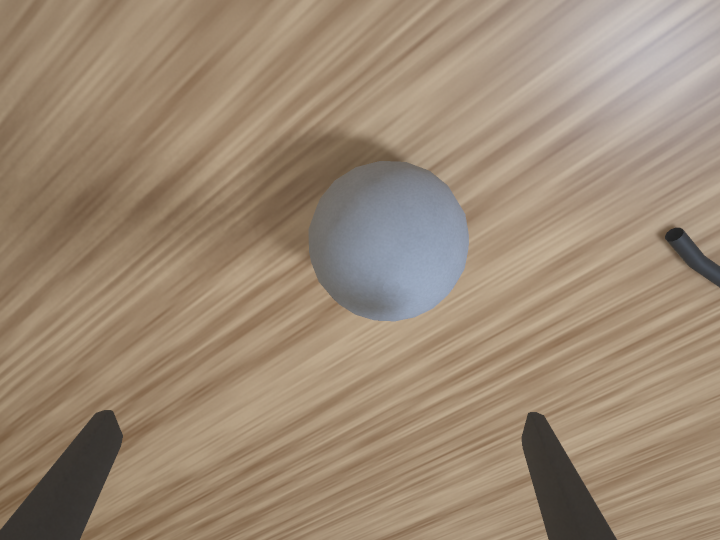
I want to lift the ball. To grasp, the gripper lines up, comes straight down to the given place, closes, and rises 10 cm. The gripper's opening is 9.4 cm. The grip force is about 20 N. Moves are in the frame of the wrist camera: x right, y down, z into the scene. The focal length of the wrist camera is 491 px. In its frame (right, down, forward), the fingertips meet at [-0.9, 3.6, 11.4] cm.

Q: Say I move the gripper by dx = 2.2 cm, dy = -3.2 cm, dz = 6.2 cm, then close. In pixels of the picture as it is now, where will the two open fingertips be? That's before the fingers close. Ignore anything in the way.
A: [264, 279] and [527, 280]

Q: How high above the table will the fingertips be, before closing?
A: 2.3 cm

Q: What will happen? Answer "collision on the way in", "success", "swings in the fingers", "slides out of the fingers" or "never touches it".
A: slides out of the fingers
